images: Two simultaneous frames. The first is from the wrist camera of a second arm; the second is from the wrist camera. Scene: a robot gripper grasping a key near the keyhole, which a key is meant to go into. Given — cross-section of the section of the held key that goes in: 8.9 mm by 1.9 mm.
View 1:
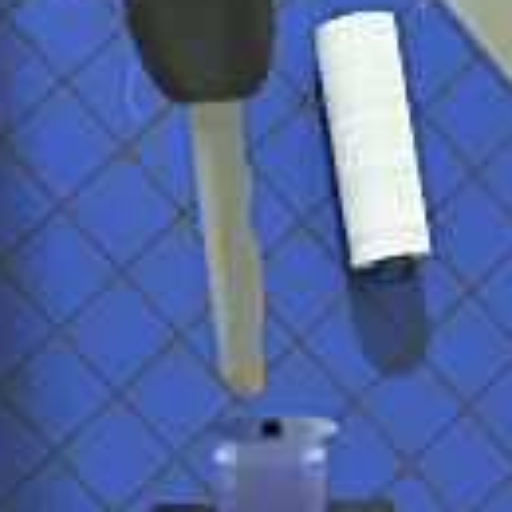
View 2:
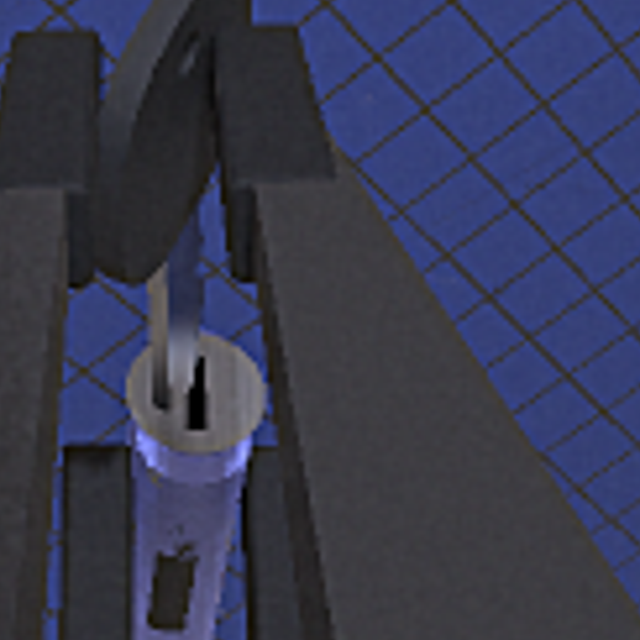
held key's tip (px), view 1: (250, 393)
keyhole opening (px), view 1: (271, 428)
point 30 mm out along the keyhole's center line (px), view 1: (263, 150)
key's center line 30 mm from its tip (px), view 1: (216, 107)
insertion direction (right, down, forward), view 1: [0.03, 0.96, 0.27]
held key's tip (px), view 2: (179, 390)
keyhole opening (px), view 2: (195, 391)
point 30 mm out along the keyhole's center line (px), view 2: (221, 219)
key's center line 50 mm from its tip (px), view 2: (173, 65)
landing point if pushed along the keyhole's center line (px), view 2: (176, 413)
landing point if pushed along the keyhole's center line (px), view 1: (251, 434)
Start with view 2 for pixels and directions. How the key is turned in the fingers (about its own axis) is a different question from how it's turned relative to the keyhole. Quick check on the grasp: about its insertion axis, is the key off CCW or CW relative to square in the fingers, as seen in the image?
CW
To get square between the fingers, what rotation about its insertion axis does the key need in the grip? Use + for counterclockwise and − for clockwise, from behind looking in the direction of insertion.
25°
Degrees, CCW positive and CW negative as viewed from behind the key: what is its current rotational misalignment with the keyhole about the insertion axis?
-25°
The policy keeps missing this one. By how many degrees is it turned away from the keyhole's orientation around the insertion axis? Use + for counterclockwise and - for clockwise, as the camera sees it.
-25°
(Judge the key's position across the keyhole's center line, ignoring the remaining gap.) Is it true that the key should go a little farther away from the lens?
Yes
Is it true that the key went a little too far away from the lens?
No
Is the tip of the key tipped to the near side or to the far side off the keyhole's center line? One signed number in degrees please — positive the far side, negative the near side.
+1
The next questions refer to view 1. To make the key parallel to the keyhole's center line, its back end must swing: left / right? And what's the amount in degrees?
right, 5°
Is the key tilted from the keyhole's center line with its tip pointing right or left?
right
